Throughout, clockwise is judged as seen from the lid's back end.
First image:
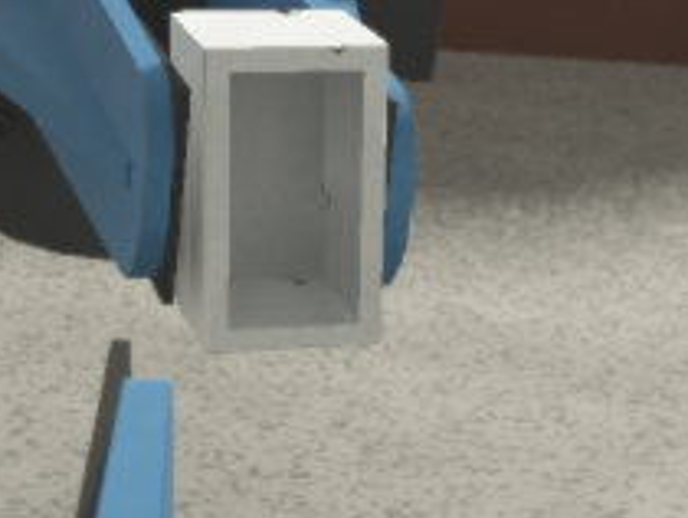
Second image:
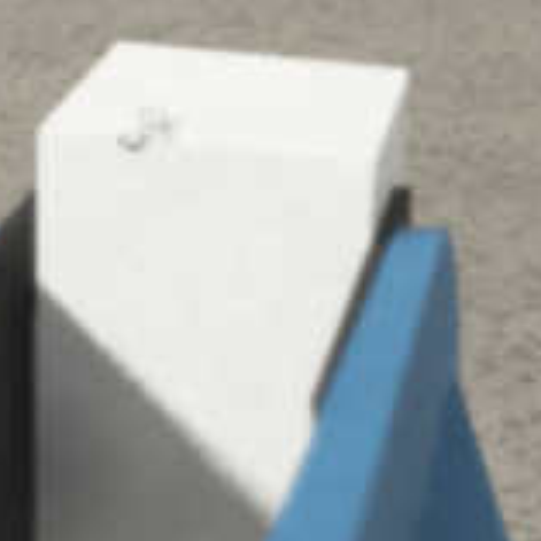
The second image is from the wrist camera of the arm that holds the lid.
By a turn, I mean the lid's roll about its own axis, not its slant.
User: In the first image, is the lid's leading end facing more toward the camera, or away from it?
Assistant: toward
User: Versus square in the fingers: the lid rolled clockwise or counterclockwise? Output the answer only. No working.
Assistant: clockwise
